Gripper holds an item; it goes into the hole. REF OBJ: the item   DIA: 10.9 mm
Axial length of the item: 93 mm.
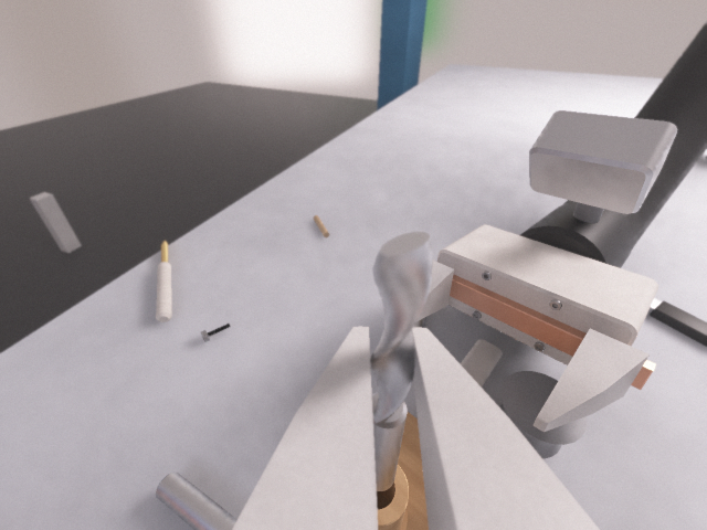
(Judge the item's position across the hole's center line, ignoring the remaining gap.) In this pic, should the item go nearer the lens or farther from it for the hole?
Farther
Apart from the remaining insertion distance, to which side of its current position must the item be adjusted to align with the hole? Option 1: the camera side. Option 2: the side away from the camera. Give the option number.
2
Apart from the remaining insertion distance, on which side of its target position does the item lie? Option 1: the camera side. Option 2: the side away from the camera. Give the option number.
1
